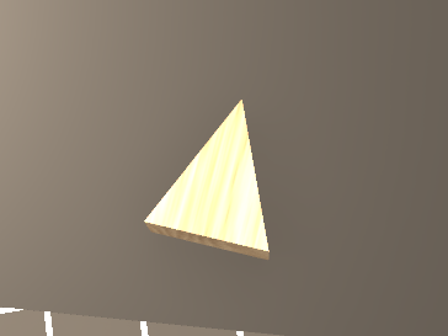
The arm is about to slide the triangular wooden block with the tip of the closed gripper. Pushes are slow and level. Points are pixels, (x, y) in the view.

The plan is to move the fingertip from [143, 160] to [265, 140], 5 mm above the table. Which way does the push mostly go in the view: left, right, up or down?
right

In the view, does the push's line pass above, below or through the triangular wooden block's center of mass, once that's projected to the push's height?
Above it

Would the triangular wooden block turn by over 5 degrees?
Yes
